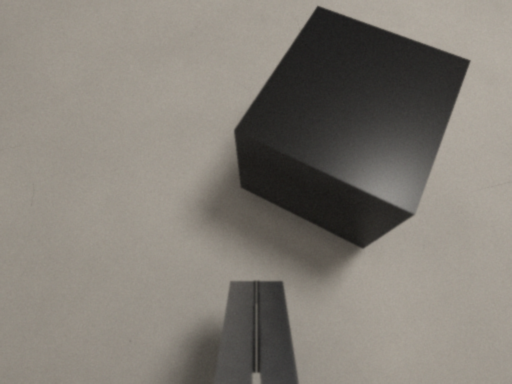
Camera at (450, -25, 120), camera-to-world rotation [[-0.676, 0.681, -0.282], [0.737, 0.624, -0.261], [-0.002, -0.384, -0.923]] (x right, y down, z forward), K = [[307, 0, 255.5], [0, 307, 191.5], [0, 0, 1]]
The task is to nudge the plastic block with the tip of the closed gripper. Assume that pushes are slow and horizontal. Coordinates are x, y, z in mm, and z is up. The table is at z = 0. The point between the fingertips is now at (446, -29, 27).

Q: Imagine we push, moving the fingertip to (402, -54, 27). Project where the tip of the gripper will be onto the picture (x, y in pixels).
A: (289, 149)

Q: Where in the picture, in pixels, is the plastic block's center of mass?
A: (341, 131)

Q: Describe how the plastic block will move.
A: It slides, and turns clockwise by about 10° (seen from above).
